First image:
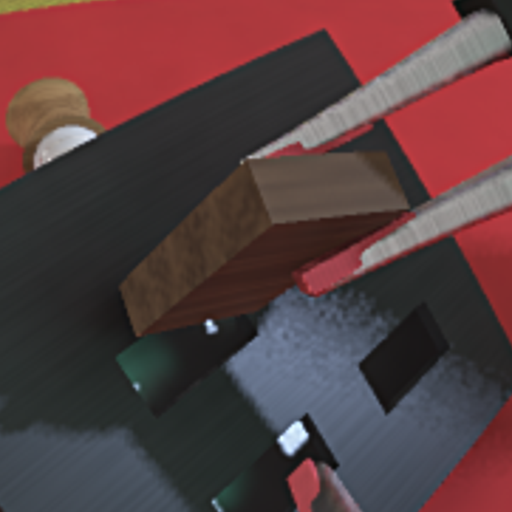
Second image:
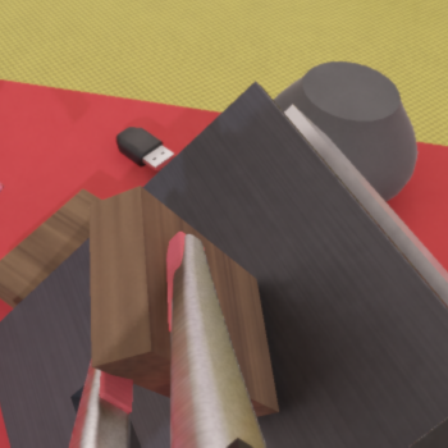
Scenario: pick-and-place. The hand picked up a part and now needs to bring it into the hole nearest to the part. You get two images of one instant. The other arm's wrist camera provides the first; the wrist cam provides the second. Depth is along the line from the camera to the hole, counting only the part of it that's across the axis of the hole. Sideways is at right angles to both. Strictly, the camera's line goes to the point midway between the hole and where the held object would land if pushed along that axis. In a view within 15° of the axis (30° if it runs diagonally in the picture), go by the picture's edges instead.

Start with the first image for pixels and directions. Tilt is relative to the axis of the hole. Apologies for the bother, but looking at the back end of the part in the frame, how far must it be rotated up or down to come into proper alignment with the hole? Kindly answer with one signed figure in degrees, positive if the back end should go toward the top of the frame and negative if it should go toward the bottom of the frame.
-7°

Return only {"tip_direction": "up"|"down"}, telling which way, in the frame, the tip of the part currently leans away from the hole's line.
{"tip_direction": "down"}

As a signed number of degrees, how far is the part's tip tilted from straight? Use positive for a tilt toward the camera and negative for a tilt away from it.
-2°

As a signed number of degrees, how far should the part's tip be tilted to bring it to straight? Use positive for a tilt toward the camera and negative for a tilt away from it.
+2°

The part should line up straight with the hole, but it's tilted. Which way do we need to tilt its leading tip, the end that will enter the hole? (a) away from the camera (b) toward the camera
b

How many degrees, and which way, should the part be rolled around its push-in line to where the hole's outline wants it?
21° counterclockwise.

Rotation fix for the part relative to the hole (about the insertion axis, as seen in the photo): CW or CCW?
CCW

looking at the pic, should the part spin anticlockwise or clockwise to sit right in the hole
anticlockwise

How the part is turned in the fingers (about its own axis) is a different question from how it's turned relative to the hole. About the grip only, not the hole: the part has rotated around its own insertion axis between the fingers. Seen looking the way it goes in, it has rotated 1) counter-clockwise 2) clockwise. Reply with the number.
2

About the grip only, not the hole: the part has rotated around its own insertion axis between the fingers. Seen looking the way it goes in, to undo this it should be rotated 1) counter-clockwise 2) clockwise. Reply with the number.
1

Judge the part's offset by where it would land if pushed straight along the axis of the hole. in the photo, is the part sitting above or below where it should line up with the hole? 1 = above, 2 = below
1

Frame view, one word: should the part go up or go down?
down

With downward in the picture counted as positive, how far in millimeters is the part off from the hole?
-11 mm
